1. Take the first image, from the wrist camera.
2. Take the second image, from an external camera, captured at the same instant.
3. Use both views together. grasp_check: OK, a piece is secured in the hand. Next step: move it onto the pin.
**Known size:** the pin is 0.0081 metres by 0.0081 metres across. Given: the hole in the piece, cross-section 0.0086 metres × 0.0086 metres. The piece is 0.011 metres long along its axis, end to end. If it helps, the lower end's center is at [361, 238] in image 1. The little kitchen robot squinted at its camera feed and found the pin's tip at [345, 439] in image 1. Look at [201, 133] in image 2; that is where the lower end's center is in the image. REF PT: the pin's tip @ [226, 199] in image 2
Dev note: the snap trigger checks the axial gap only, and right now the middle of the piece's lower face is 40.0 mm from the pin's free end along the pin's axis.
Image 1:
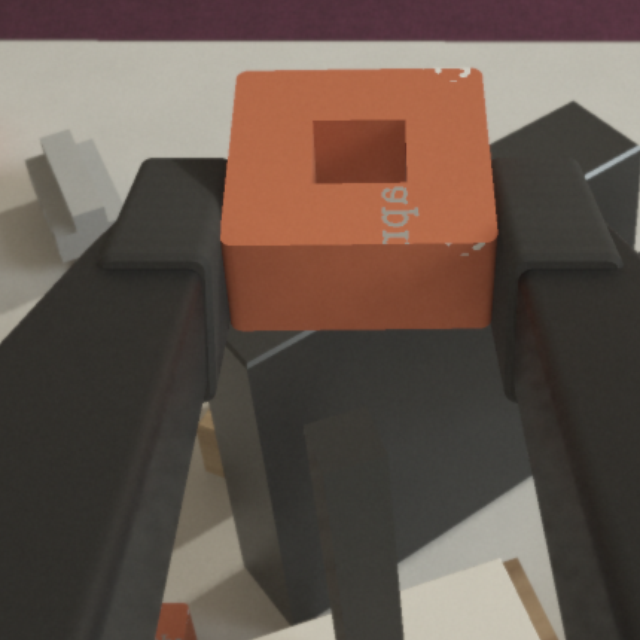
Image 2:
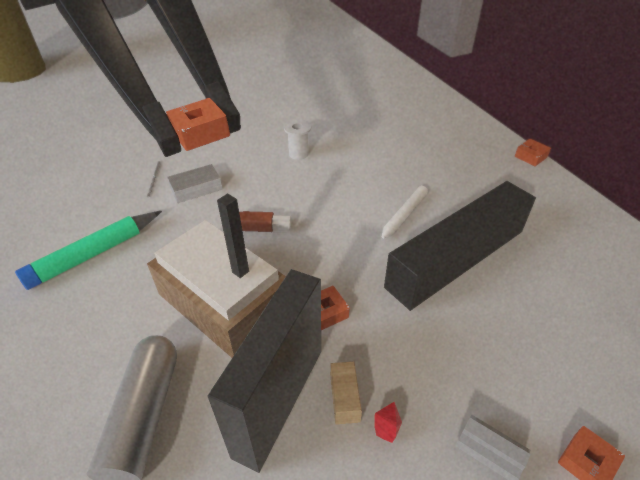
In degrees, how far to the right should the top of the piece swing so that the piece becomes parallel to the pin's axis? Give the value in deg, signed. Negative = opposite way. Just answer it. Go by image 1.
-2.6
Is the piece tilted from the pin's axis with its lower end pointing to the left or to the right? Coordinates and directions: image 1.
Left
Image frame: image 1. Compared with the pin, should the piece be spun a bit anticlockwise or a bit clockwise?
anticlockwise
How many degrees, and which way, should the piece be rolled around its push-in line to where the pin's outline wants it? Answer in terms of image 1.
18.6° counterclockwise.
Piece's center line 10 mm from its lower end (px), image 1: [359, 161]
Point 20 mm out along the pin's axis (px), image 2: [221, 170]
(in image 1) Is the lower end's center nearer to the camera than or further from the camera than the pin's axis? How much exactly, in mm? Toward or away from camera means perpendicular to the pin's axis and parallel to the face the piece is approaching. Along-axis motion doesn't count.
Nearer, 8.1 mm
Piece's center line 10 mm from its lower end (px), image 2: [196, 116]
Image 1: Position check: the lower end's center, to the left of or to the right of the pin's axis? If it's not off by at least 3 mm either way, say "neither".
Right
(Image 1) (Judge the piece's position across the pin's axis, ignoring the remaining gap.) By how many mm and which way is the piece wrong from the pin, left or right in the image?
4.0 mm right
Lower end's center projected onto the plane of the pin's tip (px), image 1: [384, 491]
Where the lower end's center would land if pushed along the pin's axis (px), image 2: [214, 194]
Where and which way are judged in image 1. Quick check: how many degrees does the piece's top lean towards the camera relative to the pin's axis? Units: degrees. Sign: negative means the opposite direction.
2.8
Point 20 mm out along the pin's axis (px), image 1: [331, 324]
